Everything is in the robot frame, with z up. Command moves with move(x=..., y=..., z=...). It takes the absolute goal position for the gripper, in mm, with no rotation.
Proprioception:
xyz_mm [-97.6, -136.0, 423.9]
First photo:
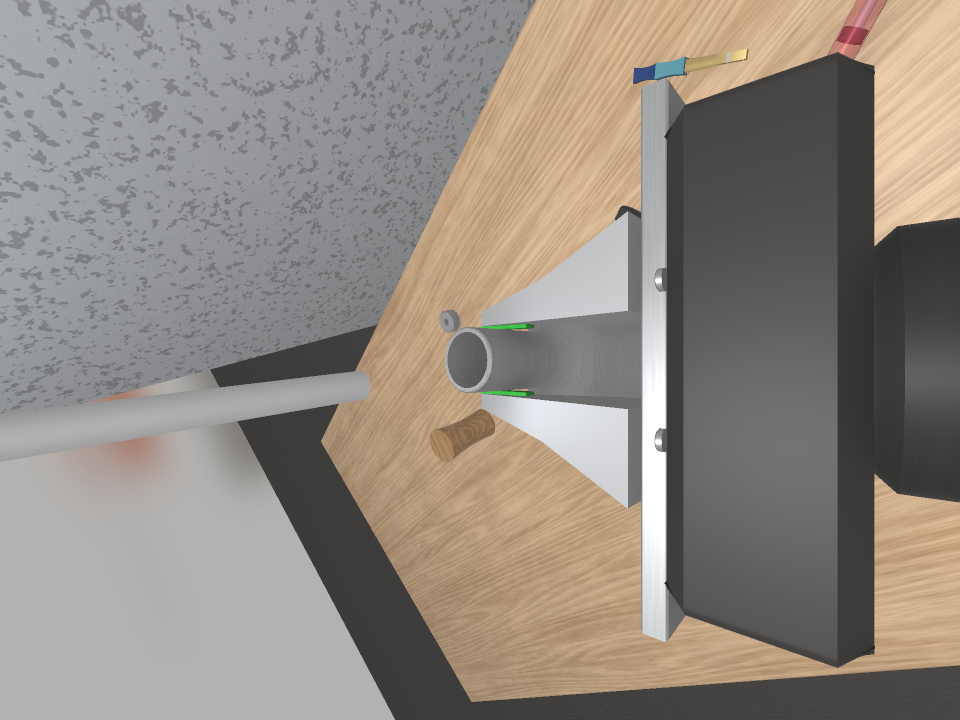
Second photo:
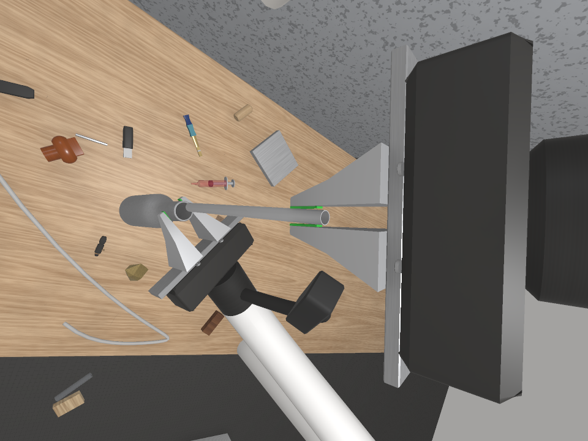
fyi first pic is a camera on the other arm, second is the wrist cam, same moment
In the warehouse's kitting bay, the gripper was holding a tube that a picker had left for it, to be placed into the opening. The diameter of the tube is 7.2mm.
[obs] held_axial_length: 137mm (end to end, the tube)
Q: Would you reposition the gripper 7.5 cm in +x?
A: move(x=-22.6, y=-136.0, z=423.9)
